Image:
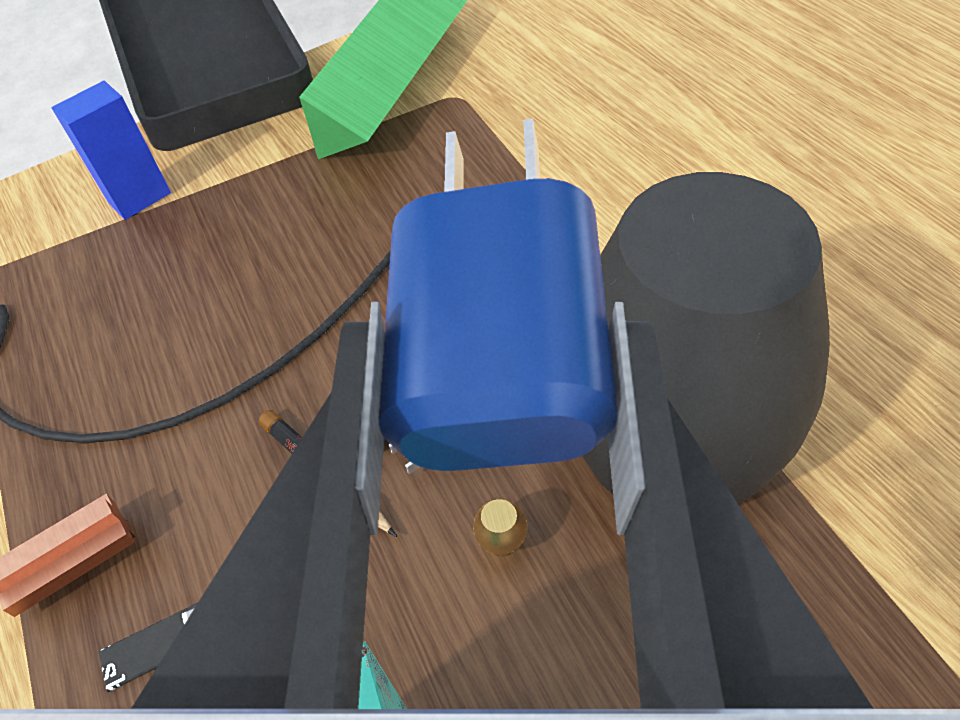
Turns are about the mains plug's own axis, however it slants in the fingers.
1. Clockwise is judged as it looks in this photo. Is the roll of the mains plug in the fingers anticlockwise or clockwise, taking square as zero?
Anticlockwise
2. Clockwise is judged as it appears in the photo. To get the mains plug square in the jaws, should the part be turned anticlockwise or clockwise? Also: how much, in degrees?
Clockwise, 11.9°
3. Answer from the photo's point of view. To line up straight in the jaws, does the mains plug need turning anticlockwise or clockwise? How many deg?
Clockwise, 11.9°
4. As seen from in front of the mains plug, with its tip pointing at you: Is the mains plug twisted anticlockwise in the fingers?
No
